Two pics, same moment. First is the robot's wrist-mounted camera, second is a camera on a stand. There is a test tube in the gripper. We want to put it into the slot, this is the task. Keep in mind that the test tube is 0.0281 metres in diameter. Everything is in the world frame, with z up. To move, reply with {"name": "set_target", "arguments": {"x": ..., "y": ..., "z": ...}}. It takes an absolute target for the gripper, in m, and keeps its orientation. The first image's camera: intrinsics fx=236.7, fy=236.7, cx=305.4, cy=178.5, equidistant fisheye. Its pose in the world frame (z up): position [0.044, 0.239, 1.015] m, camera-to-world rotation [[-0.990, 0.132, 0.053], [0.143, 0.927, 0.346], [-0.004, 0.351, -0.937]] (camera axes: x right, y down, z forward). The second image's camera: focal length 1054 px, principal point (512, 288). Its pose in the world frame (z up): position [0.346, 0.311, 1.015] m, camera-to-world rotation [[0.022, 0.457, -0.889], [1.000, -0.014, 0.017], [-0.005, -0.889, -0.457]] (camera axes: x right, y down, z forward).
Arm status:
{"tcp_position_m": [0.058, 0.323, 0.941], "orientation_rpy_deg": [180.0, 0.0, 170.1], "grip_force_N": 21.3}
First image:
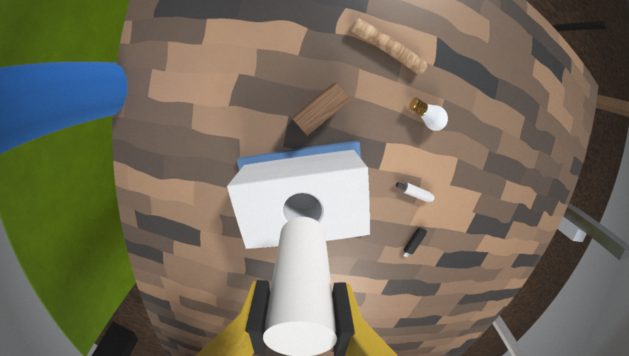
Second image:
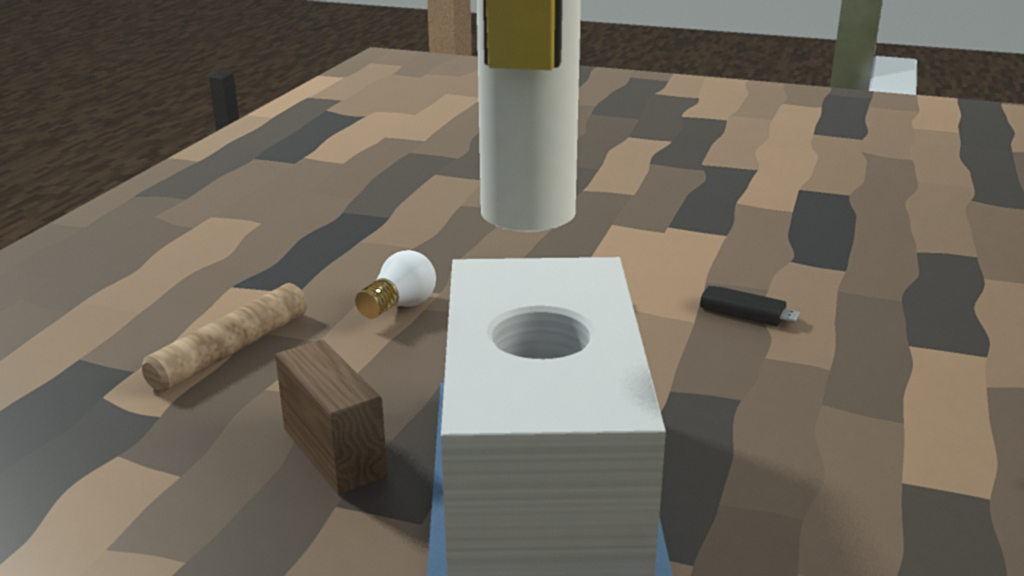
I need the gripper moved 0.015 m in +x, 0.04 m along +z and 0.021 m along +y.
{"name": "set_target", "arguments": {"x": 0.073, "y": 0.344, "z": 0.981}}
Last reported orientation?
[180.0, 0.0, 170.1]
